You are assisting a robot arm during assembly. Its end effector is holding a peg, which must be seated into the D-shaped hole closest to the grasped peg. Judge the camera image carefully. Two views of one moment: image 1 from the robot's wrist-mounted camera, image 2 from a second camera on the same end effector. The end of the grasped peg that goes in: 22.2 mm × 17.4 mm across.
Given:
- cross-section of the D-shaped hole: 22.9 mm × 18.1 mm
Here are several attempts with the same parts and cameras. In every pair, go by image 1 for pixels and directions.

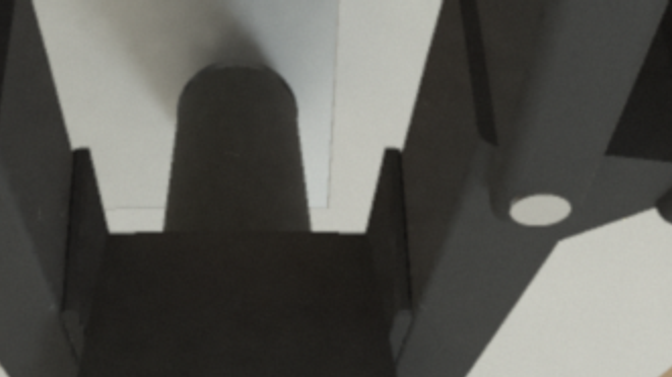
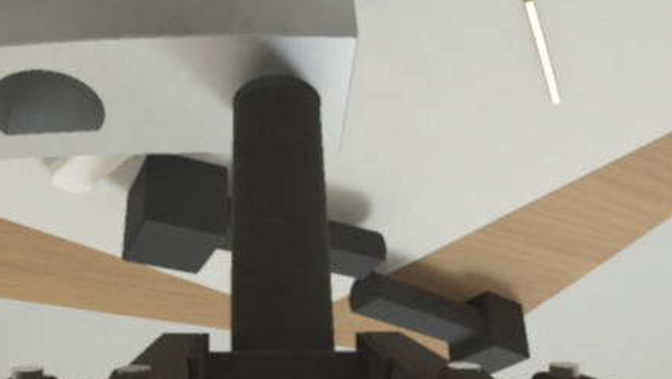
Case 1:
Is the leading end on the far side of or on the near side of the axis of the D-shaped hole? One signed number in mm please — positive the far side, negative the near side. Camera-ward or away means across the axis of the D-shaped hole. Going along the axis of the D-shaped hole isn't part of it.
0

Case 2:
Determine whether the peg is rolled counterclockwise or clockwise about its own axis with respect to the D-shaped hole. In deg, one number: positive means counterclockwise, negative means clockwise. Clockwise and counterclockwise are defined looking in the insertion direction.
0

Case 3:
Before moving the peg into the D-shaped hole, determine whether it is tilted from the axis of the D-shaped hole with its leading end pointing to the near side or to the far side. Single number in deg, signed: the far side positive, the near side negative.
0

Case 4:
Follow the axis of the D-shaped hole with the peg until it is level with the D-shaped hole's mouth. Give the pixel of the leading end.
(237, 114)

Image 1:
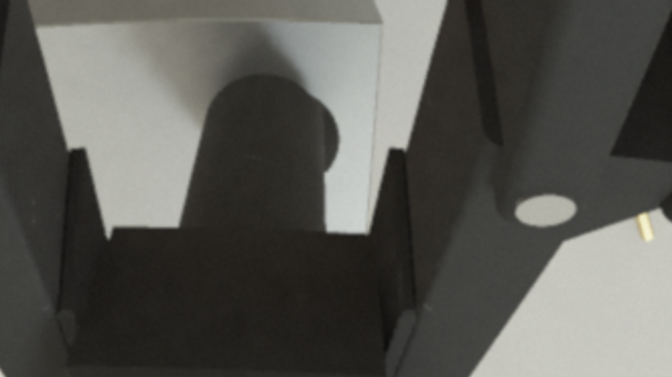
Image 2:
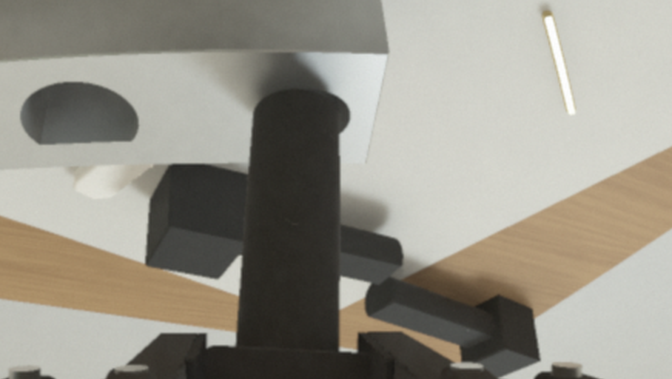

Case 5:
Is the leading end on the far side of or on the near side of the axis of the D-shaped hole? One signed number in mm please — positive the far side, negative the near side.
-5

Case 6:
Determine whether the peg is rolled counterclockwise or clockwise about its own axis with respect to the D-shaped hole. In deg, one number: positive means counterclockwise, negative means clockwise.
0

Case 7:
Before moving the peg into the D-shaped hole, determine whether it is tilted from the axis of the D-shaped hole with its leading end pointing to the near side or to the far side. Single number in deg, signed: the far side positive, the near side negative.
2

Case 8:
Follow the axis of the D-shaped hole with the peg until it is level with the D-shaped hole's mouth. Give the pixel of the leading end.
(263, 120)

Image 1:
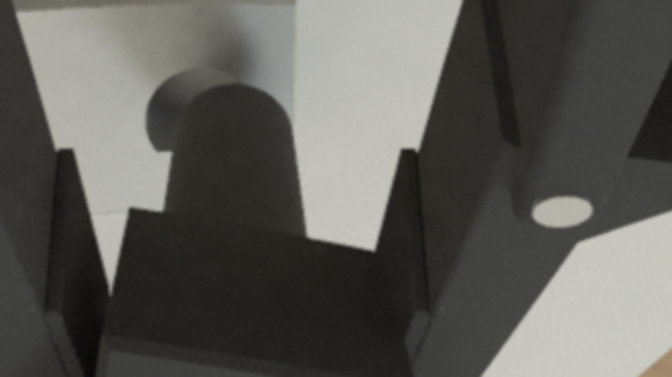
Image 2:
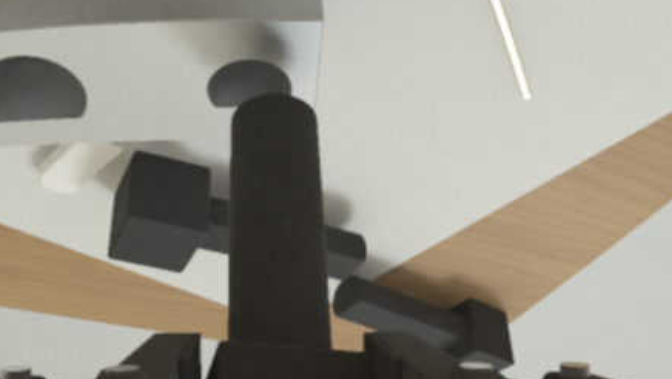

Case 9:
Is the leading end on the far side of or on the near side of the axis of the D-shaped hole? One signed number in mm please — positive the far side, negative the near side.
-2

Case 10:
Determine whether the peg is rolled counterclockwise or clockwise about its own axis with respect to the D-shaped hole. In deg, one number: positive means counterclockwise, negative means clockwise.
-11

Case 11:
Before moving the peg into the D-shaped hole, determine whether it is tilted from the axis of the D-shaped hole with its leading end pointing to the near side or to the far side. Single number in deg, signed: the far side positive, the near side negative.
0

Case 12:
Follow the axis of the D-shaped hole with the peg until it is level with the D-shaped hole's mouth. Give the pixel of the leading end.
(234, 115)
